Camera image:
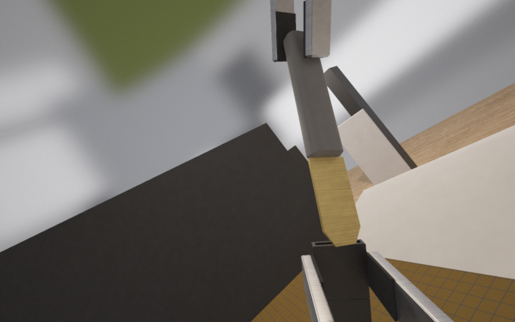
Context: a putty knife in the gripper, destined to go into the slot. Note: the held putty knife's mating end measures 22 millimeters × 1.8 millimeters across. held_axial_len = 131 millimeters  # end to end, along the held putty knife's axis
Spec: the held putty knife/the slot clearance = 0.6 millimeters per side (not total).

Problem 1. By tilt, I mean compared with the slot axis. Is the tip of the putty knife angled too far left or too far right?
Too far right
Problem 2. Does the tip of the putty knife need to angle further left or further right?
Further left
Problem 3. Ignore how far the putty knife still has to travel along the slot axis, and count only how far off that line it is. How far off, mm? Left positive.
-3.9 mm
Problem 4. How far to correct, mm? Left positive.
3.9 mm
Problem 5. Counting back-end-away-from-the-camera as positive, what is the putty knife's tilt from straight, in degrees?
19 degrees
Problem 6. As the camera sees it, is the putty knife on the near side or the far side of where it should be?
the near side
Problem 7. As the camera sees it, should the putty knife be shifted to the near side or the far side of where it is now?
the far side
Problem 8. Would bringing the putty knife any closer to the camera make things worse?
Yes
